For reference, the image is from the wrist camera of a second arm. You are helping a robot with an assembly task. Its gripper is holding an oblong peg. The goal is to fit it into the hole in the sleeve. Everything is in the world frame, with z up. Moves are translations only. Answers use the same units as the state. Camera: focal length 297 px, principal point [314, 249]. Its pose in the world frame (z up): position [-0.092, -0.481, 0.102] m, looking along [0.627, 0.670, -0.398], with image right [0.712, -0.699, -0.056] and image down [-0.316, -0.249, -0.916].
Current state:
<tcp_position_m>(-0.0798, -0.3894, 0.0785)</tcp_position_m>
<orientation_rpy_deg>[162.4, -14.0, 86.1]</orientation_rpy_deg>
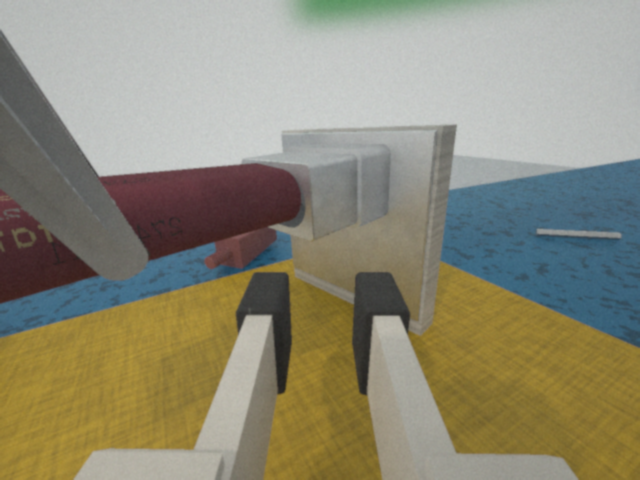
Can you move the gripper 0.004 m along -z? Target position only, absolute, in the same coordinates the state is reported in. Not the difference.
(-0.0798, -0.3894, 0.0745)
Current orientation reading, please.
[162.4, -14.0, 86.1]
